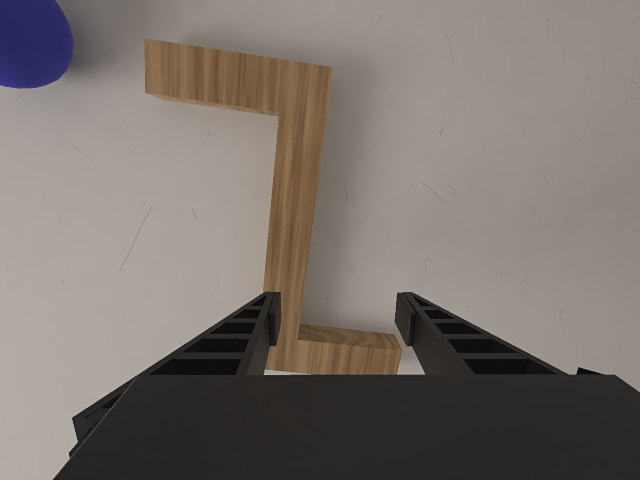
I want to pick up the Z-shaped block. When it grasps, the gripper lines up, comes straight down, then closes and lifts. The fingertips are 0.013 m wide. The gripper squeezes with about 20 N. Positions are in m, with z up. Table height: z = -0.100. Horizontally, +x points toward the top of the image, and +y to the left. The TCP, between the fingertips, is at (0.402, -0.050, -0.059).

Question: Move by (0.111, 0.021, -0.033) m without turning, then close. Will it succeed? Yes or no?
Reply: No

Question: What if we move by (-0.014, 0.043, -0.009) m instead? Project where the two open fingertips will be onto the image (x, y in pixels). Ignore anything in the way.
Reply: (187, 327) and (292, 327)

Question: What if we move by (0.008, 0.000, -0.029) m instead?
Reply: (287, 263) and (381, 264)
